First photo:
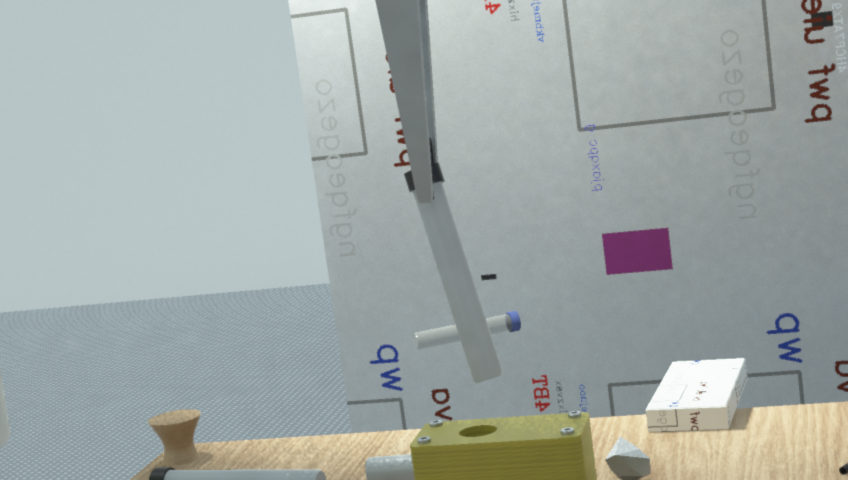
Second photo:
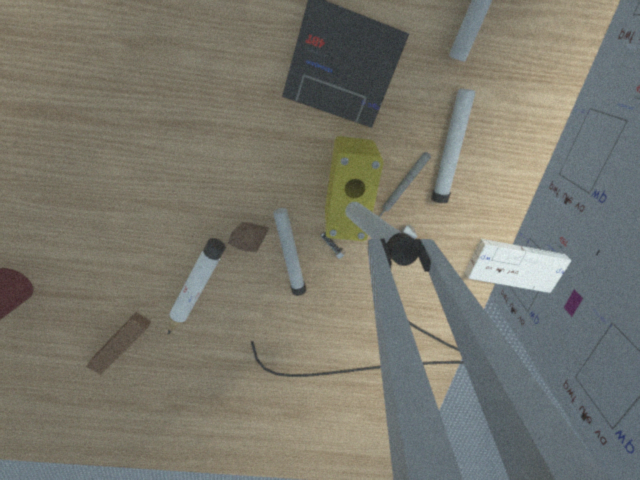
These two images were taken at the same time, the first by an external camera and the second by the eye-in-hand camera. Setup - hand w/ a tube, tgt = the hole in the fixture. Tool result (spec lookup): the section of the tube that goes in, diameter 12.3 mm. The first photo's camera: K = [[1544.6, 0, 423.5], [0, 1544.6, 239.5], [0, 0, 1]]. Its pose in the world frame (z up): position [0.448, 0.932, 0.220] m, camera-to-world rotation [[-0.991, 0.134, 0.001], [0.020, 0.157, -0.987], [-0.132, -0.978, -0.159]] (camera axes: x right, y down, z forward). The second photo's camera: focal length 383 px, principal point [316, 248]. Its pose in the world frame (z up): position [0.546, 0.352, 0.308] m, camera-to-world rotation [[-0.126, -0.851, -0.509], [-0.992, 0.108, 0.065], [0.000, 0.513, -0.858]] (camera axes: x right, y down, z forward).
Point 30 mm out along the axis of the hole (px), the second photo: [358, 205]
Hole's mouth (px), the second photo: [354, 188]
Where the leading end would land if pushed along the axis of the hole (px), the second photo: [351, 198]
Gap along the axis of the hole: 21.3 mm
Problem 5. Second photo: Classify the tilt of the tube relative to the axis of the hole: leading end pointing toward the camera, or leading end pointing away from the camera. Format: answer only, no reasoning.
Away
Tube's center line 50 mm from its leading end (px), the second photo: [378, 230]
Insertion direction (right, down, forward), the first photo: [0.13, 0.98, 0.16]
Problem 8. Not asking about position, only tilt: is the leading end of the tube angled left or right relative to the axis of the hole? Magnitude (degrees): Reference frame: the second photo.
Left, 14°
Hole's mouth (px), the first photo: [478, 430]
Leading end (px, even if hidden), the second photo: [353, 210]
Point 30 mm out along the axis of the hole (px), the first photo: [468, 358]
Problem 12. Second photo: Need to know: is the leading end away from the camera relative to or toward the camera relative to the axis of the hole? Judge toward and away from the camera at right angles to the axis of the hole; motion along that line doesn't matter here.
Away
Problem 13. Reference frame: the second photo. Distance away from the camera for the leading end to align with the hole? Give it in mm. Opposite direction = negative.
-6.5
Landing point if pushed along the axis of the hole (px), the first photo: [495, 430]
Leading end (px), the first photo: [489, 379]
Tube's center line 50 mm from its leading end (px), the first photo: [450, 258]
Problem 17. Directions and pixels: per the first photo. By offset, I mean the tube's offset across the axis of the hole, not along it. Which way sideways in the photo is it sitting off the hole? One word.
right
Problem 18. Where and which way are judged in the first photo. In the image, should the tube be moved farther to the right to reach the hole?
No
